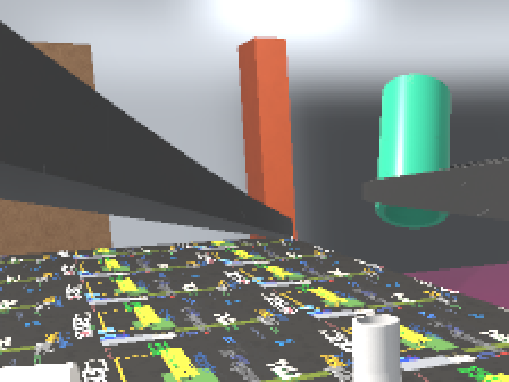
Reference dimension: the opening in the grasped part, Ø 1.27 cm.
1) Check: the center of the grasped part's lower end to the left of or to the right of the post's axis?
Right
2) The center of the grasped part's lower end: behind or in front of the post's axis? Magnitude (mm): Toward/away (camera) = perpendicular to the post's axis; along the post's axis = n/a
Unclear from this view: somewhere between 7.0 mm in front and 3.0 mm behind. I'd look again from closer, or from another side.
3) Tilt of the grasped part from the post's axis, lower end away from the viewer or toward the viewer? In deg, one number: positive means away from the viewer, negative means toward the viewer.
-32
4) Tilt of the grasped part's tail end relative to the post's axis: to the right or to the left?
Right
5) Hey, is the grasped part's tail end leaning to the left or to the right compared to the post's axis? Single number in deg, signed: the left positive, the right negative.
-4
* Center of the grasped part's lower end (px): x=412, y=212
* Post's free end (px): x=375, y=319
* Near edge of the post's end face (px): x=375, y=325
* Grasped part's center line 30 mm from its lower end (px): x=416, y=97
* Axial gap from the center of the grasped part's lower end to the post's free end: 24.1 mm
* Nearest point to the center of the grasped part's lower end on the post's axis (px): x=372, y=213
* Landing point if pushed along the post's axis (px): x=414, y=319
